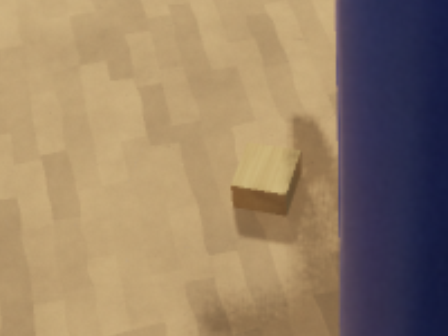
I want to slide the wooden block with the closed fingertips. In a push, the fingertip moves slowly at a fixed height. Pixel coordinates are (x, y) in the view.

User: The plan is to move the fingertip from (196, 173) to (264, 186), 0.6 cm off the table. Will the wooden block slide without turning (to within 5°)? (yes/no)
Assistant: no
